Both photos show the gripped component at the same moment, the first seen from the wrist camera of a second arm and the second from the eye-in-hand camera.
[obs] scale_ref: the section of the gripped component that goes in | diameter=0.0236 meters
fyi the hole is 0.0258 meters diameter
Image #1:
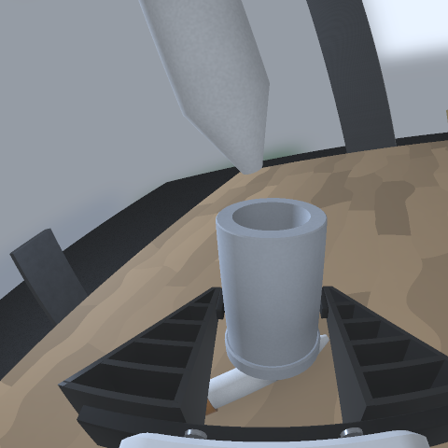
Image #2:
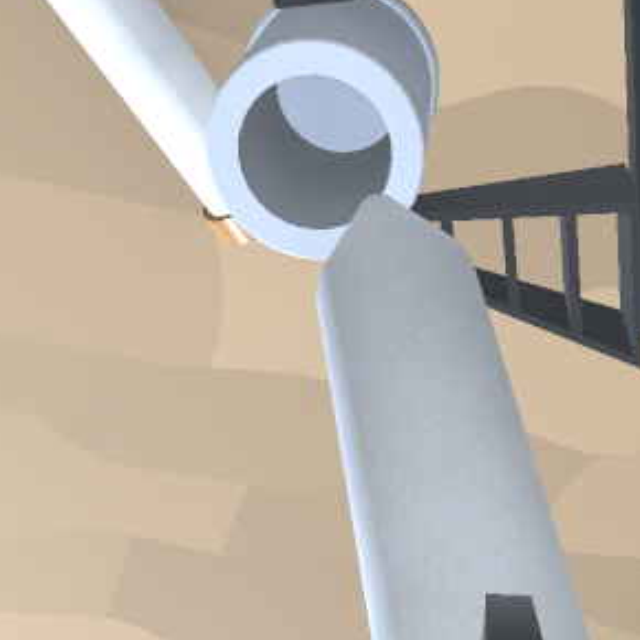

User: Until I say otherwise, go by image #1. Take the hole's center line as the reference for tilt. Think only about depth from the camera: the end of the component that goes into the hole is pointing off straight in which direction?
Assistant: Away from the camera

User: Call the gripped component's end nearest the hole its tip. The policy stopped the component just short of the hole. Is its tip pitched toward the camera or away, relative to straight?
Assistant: Its tip is pitched away from the camera.

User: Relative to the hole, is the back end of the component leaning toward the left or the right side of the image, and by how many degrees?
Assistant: Toward the left side, 17 degrees

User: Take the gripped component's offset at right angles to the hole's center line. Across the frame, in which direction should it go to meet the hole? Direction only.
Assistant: right

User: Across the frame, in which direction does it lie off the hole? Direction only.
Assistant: left

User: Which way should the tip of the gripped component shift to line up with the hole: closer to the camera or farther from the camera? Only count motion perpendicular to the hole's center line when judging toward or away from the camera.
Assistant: Farther
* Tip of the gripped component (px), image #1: (252, 169)
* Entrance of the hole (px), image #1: (271, 214)
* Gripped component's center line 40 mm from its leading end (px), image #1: (201, 30)
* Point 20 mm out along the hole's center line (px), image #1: (270, 154)
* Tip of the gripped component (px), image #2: (377, 210)
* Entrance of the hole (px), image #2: (315, 154)
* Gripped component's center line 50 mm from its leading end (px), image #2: (428, 423)
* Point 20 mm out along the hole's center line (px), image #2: (302, 188)
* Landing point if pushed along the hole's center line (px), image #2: (383, 178)
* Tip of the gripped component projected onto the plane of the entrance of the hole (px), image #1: (254, 228)

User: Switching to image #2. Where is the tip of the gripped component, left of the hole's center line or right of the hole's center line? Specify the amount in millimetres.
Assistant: Right, 12.0 mm

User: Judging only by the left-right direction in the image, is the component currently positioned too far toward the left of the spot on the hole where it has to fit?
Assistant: No
